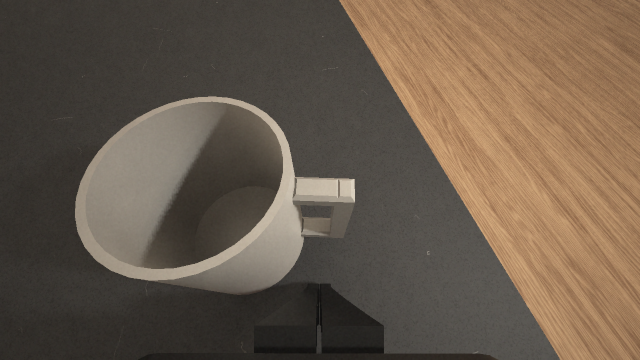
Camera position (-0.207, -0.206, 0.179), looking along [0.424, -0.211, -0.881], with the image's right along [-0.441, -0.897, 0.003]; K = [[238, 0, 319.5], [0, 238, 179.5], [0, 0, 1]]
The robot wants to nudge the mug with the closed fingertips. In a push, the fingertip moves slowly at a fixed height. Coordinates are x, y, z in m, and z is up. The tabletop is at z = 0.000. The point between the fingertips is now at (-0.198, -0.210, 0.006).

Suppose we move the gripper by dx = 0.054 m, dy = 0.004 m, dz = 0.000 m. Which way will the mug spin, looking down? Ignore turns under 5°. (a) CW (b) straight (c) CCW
c
